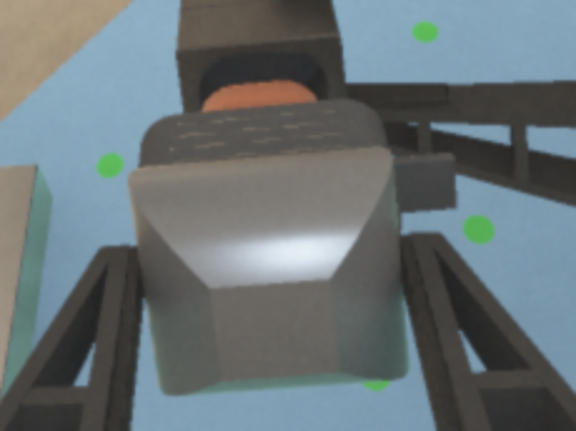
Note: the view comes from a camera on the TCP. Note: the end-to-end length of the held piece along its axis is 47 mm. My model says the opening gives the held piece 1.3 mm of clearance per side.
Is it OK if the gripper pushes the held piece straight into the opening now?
Yes. It's lined up and straight, so push it straight in.

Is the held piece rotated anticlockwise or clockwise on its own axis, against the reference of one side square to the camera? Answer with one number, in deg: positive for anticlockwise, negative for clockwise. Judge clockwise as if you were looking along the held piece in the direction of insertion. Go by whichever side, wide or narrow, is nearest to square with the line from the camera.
3

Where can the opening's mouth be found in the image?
x=263, y=95

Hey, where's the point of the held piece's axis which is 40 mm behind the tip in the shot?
x=272, y=290

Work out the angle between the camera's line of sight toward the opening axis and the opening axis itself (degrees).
29 degrees

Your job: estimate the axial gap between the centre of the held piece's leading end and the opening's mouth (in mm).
7 mm

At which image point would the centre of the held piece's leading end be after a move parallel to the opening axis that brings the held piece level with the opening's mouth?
x=259, y=92

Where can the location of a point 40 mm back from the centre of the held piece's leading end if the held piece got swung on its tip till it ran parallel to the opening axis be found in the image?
x=272, y=291

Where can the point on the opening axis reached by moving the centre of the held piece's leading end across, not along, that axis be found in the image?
x=265, y=117

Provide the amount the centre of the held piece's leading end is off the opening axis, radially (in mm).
1 mm
